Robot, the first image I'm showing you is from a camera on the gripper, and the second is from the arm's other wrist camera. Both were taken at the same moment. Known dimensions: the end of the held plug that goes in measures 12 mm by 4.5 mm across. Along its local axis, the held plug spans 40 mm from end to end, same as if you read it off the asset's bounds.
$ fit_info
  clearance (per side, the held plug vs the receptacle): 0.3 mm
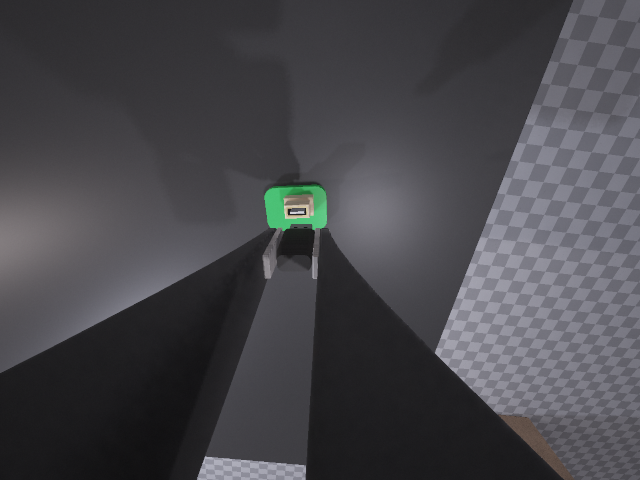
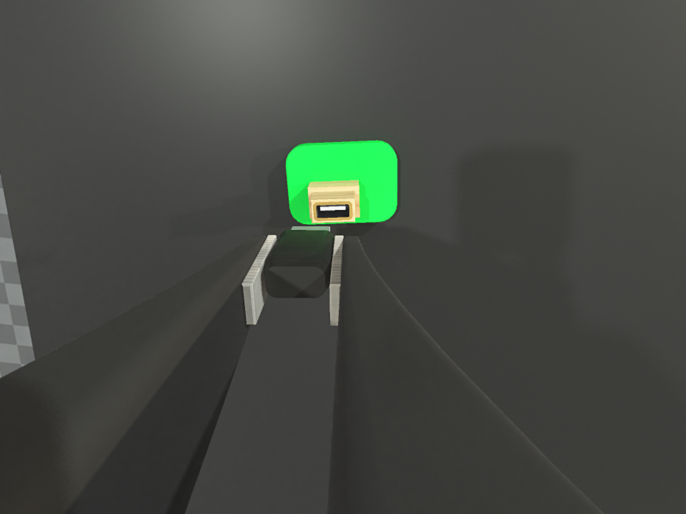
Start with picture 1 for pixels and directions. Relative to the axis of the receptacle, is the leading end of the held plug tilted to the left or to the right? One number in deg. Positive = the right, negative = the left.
-1
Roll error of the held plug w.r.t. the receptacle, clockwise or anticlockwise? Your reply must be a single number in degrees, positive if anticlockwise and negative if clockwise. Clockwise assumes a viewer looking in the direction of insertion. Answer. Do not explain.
-2
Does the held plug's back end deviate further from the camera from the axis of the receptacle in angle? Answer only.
Yes
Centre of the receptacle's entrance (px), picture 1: (296,211)
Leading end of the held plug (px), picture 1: (301,227)
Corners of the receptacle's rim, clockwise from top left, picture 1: (287,208), (306,207), (306,215), (287,215)
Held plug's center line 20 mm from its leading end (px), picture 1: (298,242)
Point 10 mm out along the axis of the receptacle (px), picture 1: (295,215)
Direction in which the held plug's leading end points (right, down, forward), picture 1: [0.01, -0.41, 0.91]
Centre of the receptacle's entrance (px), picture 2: (332,211)
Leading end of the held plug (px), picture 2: (311,233)
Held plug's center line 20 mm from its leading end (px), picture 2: (304,253)
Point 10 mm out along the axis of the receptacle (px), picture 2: (331,218)
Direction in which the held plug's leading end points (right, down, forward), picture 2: [0.02, -0.33, 0.94]
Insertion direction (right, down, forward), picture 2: [0.02, -0.37, 0.93]
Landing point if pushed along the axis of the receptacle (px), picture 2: (317,208)
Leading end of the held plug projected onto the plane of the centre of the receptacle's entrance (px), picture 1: (305,213)
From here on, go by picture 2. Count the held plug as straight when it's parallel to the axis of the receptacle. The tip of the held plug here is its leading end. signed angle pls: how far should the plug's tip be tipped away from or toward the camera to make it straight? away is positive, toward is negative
-2°
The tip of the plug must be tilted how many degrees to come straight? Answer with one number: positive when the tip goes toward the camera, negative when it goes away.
+2°
